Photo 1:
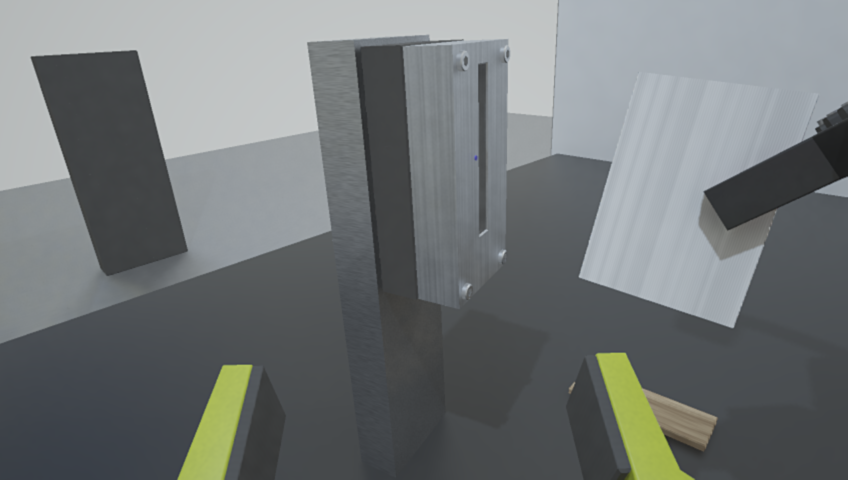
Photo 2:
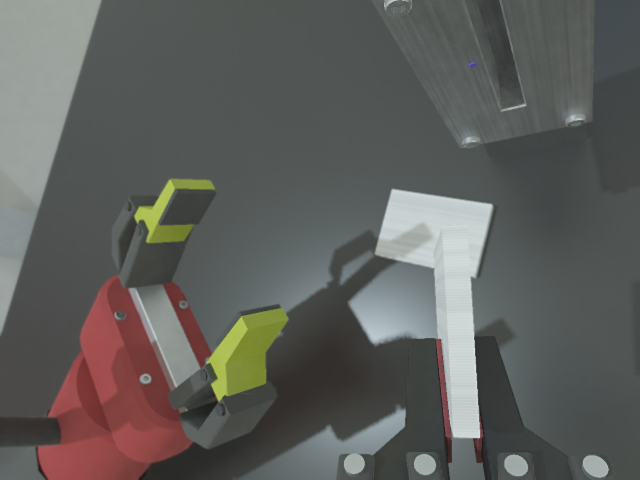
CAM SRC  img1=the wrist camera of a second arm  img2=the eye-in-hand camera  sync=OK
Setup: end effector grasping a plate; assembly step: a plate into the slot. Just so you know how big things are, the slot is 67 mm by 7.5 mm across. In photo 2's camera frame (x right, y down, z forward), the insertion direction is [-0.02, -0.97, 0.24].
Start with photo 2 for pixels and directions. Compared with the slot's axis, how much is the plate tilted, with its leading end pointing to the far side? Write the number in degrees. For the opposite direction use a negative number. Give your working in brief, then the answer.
If it were straight, the plate would be seen about 77° from end-on
It's seen about 84° from end-on
Its rear end leans 84 - 77 = 7° to the far side, so its leading end points to the near side
Final answer: -7
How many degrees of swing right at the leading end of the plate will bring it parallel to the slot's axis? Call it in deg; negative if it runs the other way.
-2
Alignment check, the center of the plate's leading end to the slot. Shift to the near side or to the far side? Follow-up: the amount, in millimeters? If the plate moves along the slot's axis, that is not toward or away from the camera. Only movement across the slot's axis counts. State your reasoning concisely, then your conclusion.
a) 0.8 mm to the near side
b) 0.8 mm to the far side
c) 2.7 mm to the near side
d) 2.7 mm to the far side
Photo 2: leading end at (446, 240), slot at (498, 57)
Photo 1: leading end at (609, 179), slot at (483, 153)
Let g be the gap along the axis, d the offset away from photo 2's camera, and s the offset to the right in photo 2
s ≈ -18.7 mm
In photo 2 it looks 44.9 mm out along the axis: 0.85 g + 0.53 d + 0.04 s = 44.9
In photo 1 it looks 4.6 mm across the axis (down is positive): 1.0 d - 0.1 s = 4.6
Solving: g = 52.0 mm, d = 2.7 mm
Final answer: c
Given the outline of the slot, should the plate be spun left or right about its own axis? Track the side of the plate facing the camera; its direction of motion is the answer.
left
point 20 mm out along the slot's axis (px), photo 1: (532, 157)
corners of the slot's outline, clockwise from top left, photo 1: (478, 65), (487, 63), (487, 229), (479, 235)
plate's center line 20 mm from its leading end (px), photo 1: (677, 194)
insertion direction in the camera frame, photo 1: [-0.86, -0.16, 0.49]
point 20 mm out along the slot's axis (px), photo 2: (505, 121)
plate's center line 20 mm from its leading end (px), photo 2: (450, 313)
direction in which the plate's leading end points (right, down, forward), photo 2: [-0.03, -0.99, 0.12]
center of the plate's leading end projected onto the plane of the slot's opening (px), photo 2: (433, 75)
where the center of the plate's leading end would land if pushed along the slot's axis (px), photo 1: (461, 165)
